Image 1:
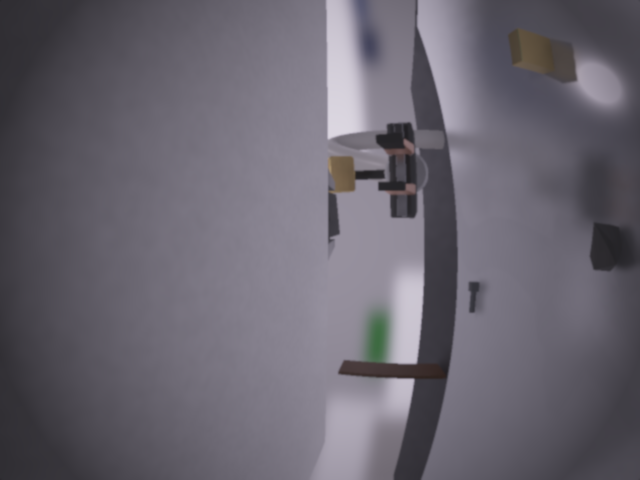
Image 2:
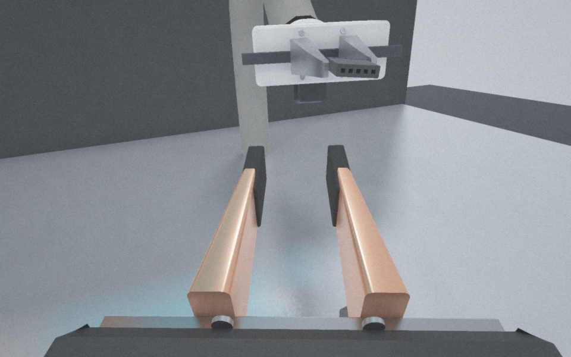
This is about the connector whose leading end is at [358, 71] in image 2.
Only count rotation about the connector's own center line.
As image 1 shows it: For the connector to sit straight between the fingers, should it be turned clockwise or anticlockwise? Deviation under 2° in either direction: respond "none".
Clockwise
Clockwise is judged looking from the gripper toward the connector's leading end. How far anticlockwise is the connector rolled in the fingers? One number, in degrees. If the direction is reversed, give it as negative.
+6
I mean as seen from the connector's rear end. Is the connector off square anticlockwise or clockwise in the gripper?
Anticlockwise
